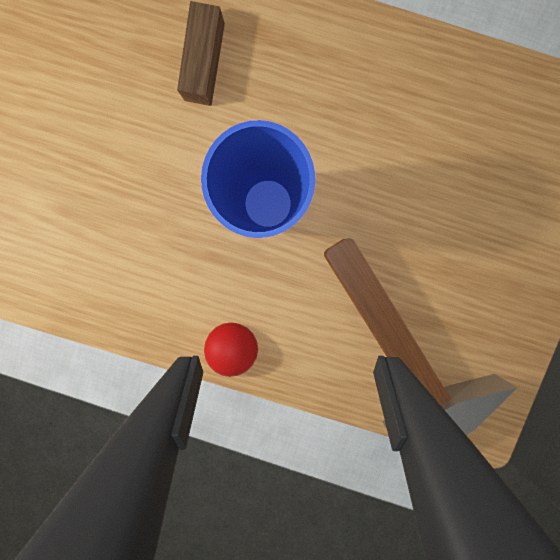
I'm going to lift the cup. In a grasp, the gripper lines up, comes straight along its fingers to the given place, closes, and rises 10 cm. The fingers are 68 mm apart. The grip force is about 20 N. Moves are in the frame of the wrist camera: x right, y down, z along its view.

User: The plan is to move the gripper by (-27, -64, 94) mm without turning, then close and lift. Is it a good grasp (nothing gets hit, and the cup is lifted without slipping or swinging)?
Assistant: No

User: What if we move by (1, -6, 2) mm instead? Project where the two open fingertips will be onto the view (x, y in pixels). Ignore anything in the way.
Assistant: (205, 346) and (376, 346)

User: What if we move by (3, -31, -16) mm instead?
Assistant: (198, 286) and (399, 285)

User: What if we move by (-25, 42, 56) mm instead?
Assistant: (182, 410) and (300, 411)

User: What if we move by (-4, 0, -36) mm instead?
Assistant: (152, 399) and (402, 400)
